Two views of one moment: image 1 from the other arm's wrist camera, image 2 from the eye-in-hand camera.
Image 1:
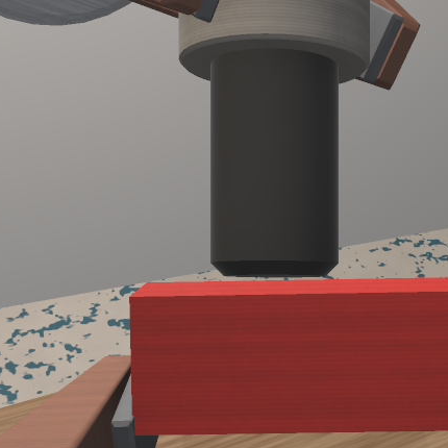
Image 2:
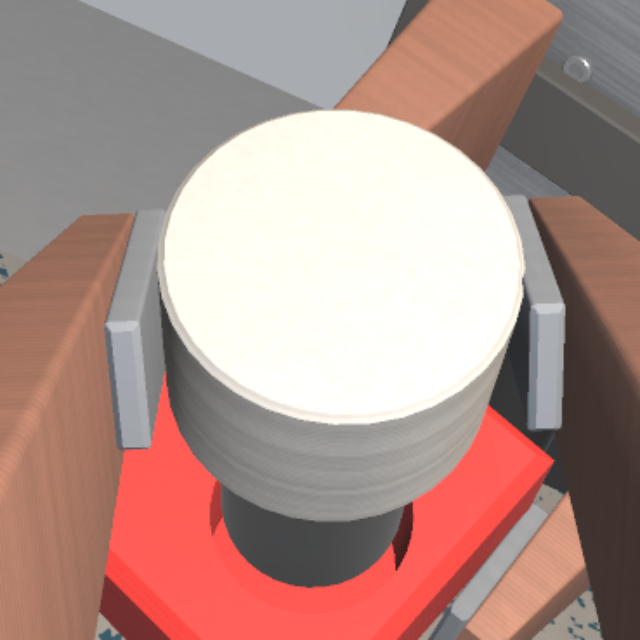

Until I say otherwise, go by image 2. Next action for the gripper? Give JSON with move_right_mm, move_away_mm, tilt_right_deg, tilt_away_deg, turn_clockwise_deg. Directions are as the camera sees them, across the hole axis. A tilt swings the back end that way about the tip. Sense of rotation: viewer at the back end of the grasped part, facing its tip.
{"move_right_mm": 0.2, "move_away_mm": -0.4, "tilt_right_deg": 1, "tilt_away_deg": 0, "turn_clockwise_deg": 0}
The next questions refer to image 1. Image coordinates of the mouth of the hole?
(272, 281)
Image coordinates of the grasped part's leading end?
(274, 276)
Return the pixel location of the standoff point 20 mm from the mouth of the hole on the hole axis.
(269, 135)
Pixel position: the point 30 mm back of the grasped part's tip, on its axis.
(275, 57)
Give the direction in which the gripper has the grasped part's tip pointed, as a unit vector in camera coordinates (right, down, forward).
[0.00, 1.00, 0.00]
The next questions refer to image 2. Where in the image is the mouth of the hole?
(312, 511)
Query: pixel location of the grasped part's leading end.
(311, 504)
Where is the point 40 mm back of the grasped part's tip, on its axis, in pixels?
(337, 297)
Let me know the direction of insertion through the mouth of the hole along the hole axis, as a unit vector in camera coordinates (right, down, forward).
[-0.12, 0.59, 0.80]
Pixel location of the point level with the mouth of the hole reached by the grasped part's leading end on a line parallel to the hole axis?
(311, 507)
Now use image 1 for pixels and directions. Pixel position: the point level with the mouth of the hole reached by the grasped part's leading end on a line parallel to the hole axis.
(274, 281)
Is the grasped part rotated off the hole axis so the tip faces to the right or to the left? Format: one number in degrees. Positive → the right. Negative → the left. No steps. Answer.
-1
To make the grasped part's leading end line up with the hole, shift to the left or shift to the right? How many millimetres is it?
0 mm
